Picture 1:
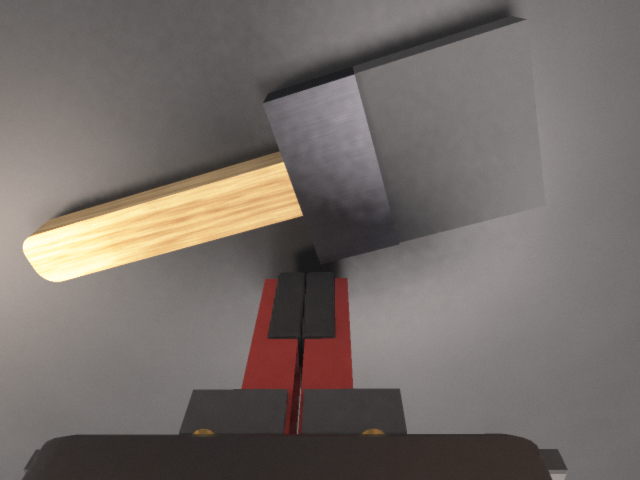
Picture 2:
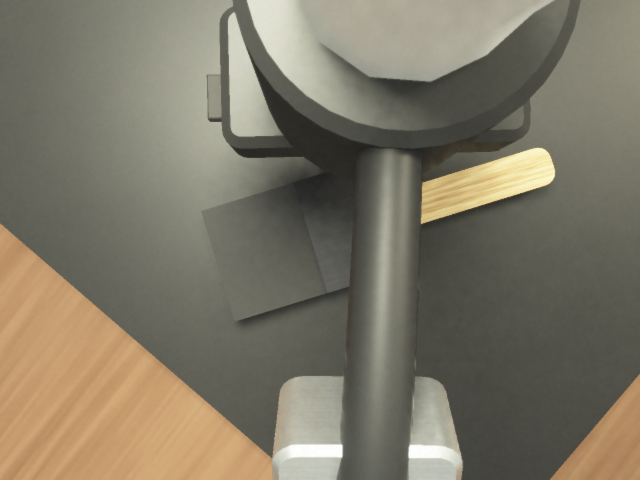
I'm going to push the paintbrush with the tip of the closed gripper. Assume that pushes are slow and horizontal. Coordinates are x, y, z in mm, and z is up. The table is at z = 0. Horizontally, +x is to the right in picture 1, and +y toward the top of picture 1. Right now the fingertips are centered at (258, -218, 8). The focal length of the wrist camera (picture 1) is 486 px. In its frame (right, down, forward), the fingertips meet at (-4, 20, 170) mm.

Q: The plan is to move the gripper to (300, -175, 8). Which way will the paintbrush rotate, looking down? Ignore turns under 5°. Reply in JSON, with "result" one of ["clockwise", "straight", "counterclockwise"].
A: {"result": "counterclockwise"}

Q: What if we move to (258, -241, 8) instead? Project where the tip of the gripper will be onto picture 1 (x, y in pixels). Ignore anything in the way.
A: (308, 347)

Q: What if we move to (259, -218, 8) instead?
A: (309, 296)

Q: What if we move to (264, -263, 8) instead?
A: (324, 390)
